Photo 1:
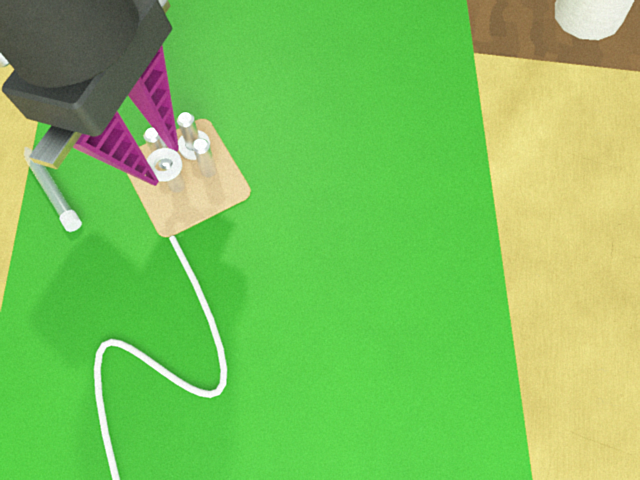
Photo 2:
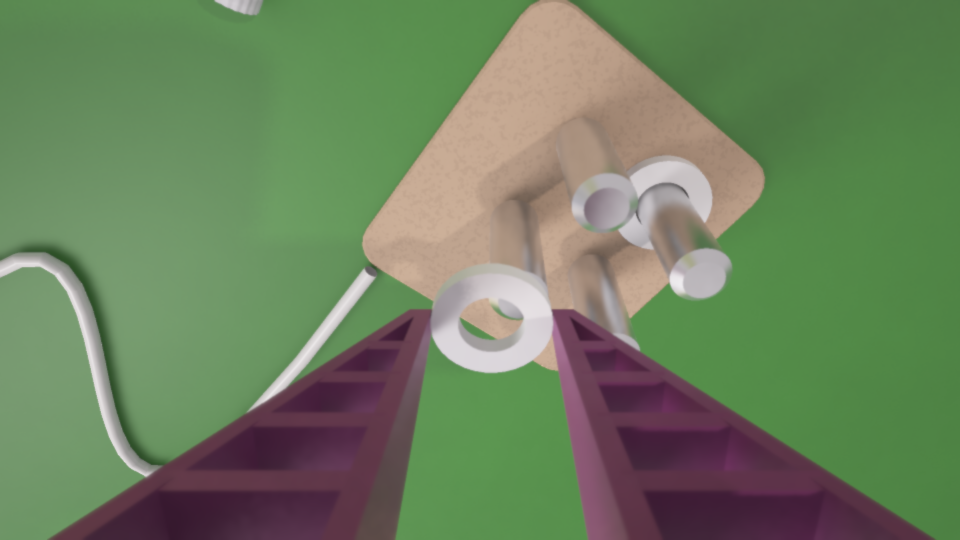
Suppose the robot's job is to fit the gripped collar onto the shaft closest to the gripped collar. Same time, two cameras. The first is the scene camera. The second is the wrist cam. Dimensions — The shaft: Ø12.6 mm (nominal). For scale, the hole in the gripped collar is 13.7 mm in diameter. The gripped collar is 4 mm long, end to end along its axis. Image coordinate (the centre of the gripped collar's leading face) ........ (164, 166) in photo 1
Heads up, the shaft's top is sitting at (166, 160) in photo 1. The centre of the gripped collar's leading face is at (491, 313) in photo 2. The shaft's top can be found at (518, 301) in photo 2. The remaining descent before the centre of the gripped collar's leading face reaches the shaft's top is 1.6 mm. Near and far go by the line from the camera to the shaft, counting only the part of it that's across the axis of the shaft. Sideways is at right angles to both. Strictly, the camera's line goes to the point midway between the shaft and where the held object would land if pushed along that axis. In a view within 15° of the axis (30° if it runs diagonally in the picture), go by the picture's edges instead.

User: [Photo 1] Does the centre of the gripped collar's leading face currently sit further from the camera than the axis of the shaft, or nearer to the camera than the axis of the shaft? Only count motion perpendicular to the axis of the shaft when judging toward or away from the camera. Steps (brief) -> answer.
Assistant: Photo 1: leading end at (164, 166), shaft at (166, 160)
Photo 2: leading end at (491, 313), shaft at (518, 301)
Let g be the gap along the axis, d the offset away from photo 1's camera, and s the offset to the right in photo 1
s ≈ -2.9 mm
In photo 1 it looks -3.4 mm out along the axis: 0.56 g + 0.83 d = -3.4
In photo 2 it looks 2.2 mm out along the axis: 0.57 g - 0.57 d + 0.59 s = 2.2
Solving: g = 1.7 mm, d = -5.2 mm
Answer: nearer
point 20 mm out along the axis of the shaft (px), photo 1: (160, 144)
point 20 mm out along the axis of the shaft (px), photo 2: (522, 365)
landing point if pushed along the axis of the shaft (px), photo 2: (491, 309)
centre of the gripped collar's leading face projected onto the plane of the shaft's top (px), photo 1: (165, 167)
